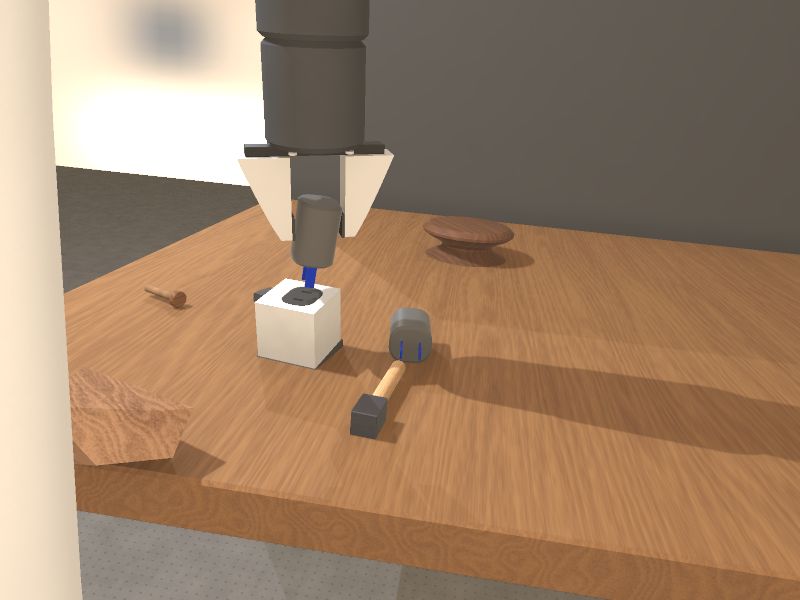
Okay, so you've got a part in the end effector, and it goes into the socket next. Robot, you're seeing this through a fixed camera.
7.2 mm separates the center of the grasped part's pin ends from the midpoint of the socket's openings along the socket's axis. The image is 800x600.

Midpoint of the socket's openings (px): x=302, y=295
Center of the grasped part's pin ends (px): x=307, y=283
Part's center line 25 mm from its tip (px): x=312, y=249
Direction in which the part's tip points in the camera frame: [-0.20, 0.91, 0.38]
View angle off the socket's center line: 64.4°
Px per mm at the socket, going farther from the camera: 0.6
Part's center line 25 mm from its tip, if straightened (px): x=306, y=249
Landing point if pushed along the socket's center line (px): x=307, y=293
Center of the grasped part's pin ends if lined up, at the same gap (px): x=302, y=286

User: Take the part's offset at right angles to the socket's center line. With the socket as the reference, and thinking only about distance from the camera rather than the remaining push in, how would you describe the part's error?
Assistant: Further from the camera than the target

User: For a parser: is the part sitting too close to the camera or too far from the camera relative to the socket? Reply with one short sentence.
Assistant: It is too far from the camera.

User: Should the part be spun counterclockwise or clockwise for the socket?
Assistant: Clockwise

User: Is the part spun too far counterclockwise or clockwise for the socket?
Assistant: Counterclockwise

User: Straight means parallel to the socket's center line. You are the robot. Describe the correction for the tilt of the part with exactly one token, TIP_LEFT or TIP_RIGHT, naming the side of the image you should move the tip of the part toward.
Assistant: TIP_RIGHT

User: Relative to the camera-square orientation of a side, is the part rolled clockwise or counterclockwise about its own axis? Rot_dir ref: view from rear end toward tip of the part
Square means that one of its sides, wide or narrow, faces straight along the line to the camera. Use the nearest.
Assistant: Counterclockwise

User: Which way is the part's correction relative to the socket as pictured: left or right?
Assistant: Left

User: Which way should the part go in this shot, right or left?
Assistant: It should go left.
